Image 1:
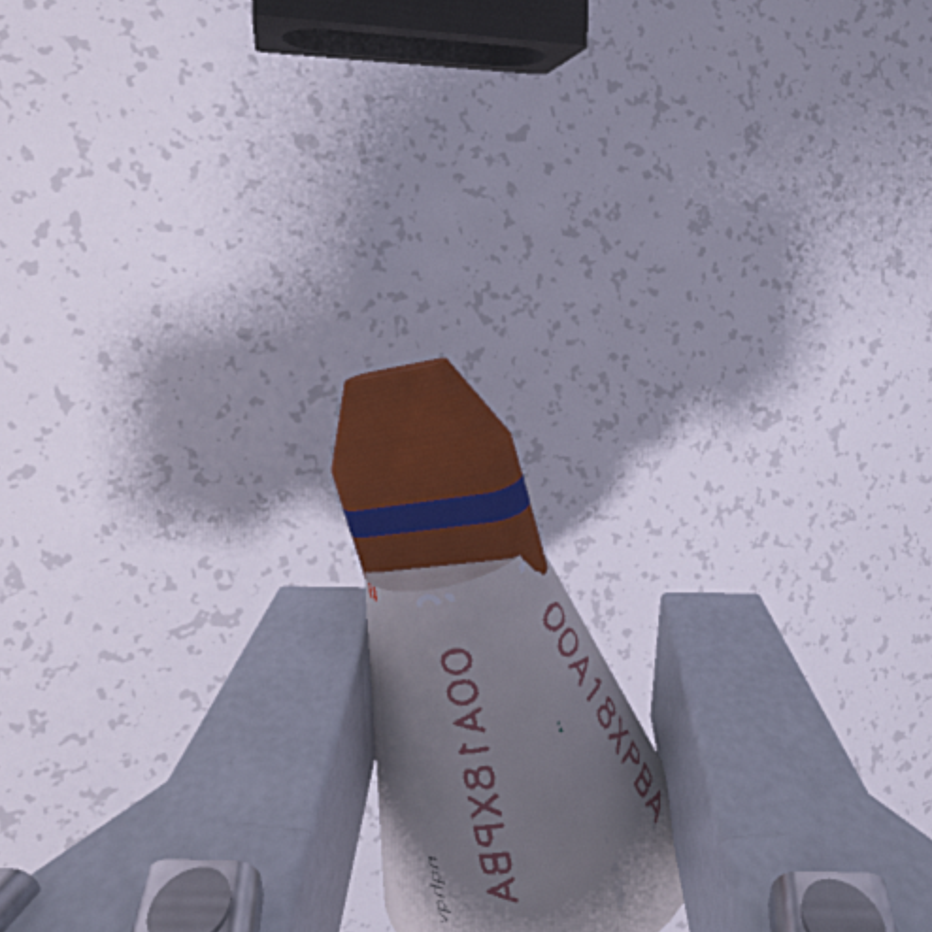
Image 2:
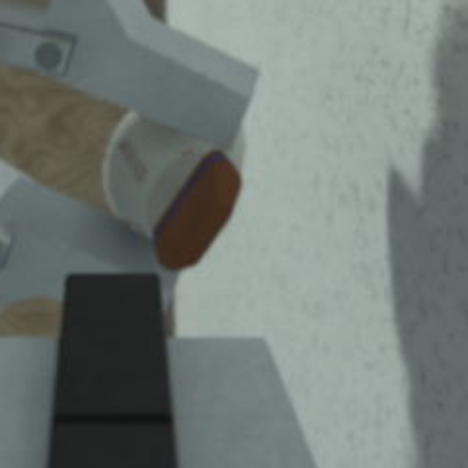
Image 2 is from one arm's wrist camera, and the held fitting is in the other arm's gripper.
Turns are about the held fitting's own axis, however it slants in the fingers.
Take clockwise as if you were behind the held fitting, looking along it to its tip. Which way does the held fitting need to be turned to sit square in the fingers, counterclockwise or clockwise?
clockwise
